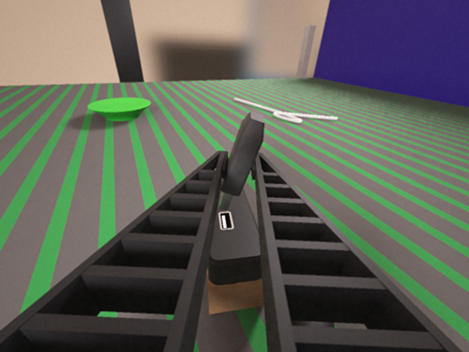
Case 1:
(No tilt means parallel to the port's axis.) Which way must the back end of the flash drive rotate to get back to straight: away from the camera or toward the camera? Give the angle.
Away from the camera, 6.1°

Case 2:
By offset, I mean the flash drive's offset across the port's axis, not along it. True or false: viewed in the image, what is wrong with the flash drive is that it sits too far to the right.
False

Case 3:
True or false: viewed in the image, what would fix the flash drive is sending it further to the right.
True

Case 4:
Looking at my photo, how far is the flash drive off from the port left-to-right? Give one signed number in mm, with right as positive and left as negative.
-1 mm

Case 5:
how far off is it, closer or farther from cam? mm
farther, 2 mm

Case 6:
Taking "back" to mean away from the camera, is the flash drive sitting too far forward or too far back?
too far back

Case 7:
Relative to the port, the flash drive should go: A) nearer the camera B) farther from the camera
A

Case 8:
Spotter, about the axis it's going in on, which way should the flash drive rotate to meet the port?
Counterclockwise

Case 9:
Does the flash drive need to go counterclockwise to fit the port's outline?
Yes

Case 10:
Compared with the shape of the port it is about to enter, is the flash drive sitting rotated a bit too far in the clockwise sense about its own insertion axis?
Yes

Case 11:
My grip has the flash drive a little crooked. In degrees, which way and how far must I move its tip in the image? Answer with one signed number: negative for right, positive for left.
-16.9°
